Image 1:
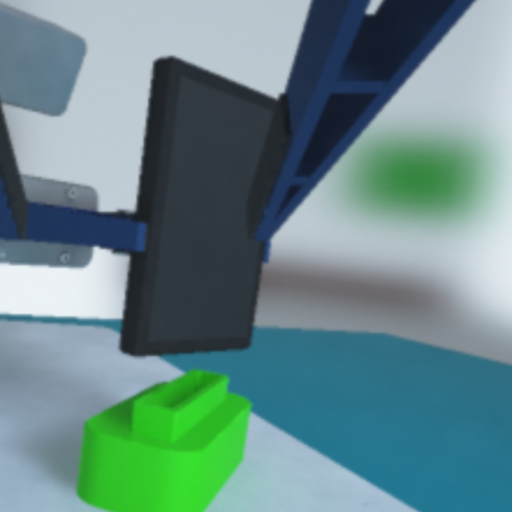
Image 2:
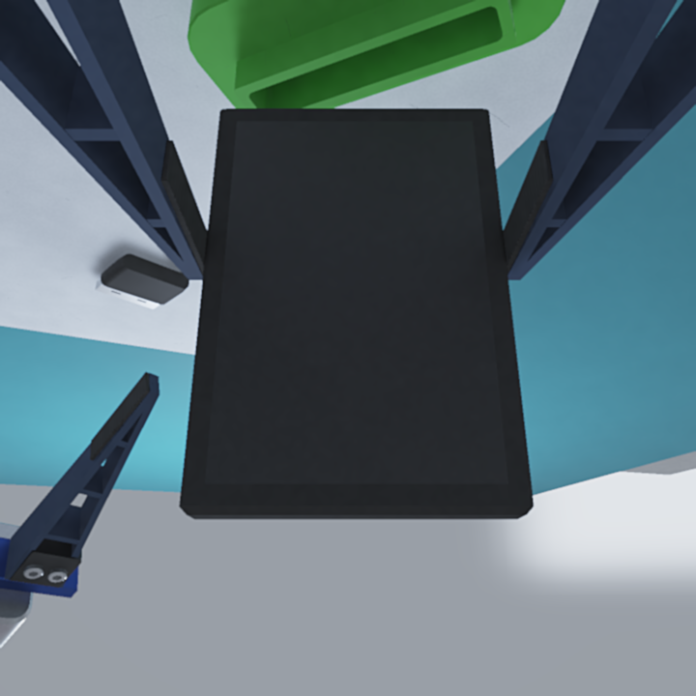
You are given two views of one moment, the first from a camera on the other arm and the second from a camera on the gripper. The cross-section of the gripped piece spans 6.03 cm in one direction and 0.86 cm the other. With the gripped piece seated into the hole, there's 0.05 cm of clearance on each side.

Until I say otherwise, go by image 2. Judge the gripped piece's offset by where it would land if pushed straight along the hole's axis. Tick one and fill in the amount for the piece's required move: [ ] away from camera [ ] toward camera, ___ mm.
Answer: Toward camera, 1.6 mm

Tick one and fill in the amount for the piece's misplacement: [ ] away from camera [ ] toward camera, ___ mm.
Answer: Away from camera, 1.6 mm

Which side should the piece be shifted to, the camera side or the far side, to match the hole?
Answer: The camera side, 1.6 mm.

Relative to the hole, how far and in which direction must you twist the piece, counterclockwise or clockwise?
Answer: Twist it 24° counterclockwise.

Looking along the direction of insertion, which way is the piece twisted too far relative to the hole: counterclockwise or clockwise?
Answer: clockwise

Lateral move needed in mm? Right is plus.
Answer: 3.4 mm

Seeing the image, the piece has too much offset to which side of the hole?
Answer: The left
